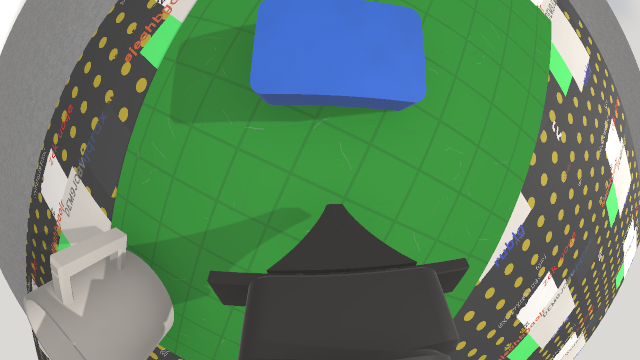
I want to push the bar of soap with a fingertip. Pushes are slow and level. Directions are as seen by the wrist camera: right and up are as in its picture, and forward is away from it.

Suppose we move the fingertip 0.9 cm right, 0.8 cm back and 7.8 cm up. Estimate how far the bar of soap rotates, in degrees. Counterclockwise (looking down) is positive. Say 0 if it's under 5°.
8

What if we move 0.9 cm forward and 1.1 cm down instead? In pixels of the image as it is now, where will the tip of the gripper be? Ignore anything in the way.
(333, 225)

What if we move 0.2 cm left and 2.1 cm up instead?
(331, 171)

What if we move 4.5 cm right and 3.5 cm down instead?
(407, 263)
